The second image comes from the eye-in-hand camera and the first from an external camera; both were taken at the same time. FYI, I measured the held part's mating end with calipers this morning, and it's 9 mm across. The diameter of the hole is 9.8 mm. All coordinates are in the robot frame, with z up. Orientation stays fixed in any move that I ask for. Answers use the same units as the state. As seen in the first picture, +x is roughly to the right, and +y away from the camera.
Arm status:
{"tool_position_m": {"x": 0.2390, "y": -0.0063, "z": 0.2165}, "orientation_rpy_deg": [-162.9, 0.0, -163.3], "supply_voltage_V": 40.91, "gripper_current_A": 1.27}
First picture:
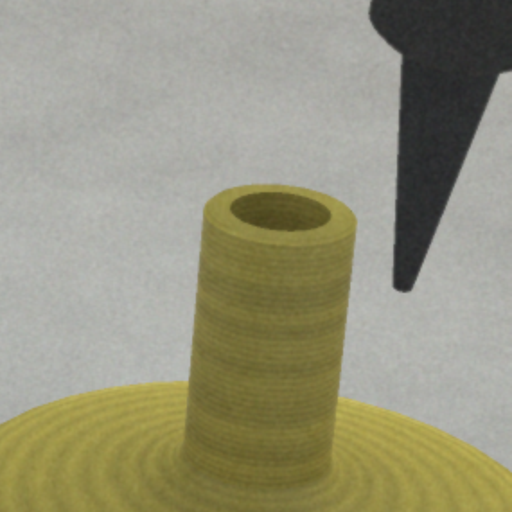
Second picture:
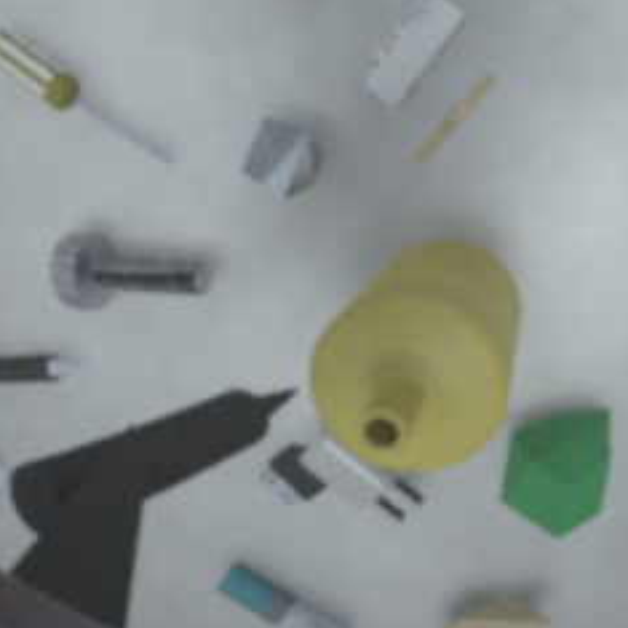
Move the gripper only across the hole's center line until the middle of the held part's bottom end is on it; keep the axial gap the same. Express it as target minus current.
{"x": -0.0092, "y": 0.0242, "z": 0.0000}
